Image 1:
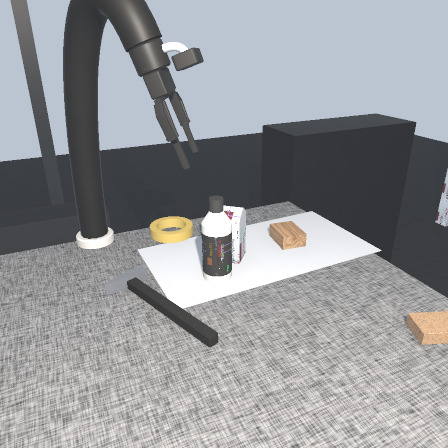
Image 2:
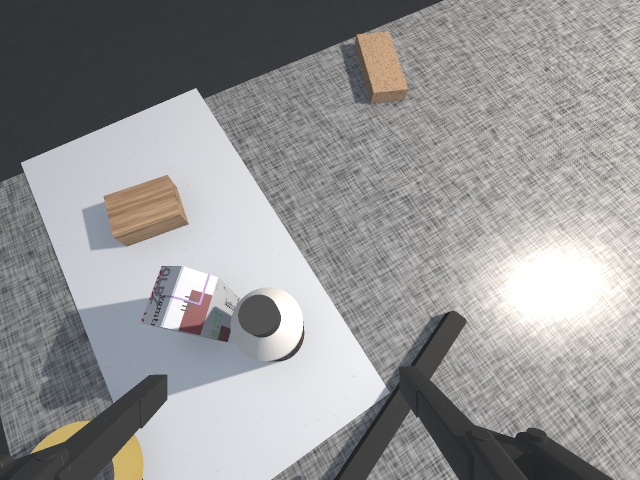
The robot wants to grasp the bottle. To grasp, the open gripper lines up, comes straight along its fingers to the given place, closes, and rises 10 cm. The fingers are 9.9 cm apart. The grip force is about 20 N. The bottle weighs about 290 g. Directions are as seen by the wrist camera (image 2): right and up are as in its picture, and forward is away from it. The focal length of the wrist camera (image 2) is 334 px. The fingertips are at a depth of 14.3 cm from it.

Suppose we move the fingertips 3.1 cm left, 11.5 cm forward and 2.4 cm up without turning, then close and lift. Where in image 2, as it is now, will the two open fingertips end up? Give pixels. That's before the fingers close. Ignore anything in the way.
(196, 289) and (325, 286)

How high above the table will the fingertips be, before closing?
15.8 cm

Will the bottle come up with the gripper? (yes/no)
no
